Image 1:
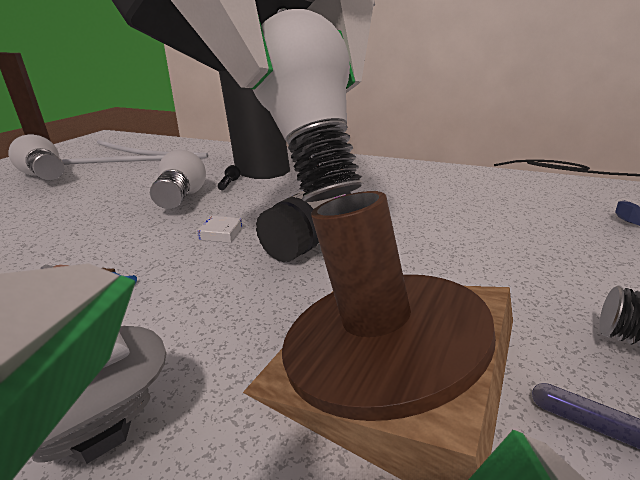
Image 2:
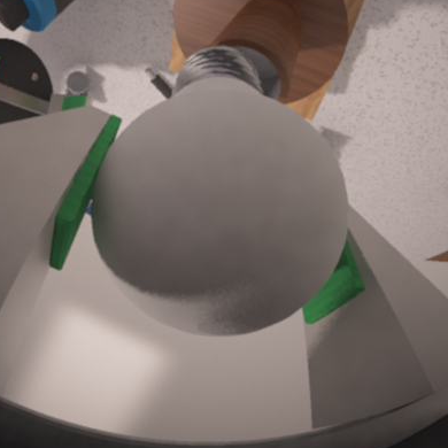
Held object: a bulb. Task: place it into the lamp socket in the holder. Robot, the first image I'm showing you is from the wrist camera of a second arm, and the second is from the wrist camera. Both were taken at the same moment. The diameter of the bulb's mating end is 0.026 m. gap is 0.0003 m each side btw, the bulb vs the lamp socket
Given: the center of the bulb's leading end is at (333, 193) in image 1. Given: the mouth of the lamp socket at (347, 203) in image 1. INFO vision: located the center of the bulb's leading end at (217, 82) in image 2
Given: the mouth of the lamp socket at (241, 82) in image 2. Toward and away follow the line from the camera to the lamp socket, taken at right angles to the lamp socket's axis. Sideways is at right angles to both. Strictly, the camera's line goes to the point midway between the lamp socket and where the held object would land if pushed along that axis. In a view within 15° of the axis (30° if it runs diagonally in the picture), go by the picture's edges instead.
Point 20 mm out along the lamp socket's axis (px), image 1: (336, 157)
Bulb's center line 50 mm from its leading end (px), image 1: (300, 75)
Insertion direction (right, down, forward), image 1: [0.26, 0.91, 0.33]
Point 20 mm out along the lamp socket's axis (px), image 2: (222, 118)
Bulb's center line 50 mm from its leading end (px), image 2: (219, 199)
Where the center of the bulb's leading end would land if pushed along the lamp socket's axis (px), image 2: (224, 72)
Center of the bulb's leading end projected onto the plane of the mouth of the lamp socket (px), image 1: (337, 209)
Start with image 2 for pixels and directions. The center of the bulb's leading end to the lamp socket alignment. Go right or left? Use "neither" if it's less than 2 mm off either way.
Right
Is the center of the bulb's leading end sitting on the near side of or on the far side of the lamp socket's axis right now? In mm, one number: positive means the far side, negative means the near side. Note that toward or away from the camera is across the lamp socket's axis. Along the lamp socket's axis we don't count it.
-0.2
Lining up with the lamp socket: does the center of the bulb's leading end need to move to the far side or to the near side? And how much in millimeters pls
Far side, 0.2 mm
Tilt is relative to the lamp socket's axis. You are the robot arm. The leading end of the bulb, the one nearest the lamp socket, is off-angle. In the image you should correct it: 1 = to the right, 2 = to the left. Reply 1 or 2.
1
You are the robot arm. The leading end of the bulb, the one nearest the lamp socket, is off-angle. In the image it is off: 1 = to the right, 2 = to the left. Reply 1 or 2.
2
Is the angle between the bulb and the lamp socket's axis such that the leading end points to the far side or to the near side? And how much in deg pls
Far side, 16°
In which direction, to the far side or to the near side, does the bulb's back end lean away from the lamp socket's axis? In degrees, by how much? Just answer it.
Near side, 16°
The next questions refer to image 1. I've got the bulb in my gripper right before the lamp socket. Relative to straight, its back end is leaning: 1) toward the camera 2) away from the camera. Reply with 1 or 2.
2
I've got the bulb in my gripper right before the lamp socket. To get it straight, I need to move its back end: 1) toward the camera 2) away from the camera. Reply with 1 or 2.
1
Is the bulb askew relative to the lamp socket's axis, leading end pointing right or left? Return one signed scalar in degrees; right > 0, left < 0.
+1
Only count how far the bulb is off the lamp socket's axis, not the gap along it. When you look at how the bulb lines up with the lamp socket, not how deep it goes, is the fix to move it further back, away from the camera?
Yes
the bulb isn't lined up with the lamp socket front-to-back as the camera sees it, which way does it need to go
back, away from the camera
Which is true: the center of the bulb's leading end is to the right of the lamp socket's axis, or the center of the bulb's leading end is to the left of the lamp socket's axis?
Left
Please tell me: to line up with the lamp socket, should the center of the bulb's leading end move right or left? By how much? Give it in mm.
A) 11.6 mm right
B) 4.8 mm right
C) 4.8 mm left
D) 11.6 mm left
B
